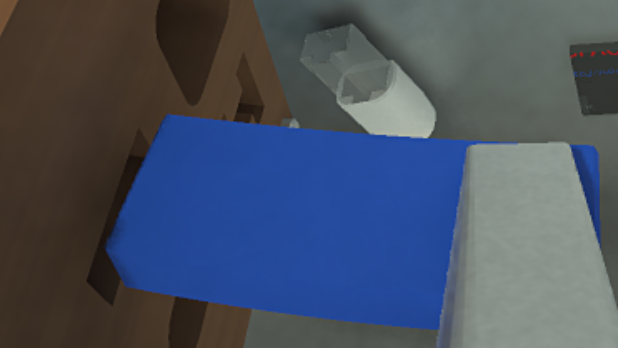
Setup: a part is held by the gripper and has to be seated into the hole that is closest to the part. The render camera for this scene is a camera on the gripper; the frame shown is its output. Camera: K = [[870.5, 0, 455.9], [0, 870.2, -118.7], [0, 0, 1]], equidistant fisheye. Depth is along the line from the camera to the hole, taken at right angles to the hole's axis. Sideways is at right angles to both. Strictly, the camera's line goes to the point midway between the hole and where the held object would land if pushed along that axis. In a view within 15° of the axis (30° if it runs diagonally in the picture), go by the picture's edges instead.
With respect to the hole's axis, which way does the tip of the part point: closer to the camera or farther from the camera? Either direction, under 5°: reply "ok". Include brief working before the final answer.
If it were straight, the part would be seen about 65° from end-on
It's seen about 65° from end-on
Its back end leans 65 - 65 = 0°
So: ok
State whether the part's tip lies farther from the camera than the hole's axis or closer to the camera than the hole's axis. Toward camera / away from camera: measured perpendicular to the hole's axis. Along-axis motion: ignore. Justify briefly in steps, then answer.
Tip at (141, 197), hole at (124, 216)
Gap along the axis ≈ 4.4 mm
Pushed straight in, it lands at (103, 190)
Its miss has a component of 25.0 px closer to the camera
Scale that way ≈ 4.19 px/mm
Offset = 25.0 / 4.19 = 6.0 mm
So: Closer
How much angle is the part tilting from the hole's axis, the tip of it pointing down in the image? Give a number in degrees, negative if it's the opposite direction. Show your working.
Tip at (141, 197)
30 mm back along its center line: (440, 231)
If it were straight, that would be at (439, 236)
The difference has a component of 4.8 px up in the image
At about 10.55 px/mm, that's 4.8 / 10.55 = 0.5 mm
Its back end leans asin(0.5 / 30) = 1° that way, so its tip points down in the image
So: 1
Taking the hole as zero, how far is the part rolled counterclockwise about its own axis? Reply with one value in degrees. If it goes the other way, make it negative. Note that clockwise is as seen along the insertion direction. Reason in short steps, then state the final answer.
Across its tip, its midline runs from (112, 262) to (167, 137)
Matched to the hole, that would run from (118, 271) to (163, 128)
So it's rolled about 12° clockwise
So: -12
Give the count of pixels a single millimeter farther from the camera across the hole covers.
4.0
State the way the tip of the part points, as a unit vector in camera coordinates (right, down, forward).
[-0.99, -0.03, 0.10]
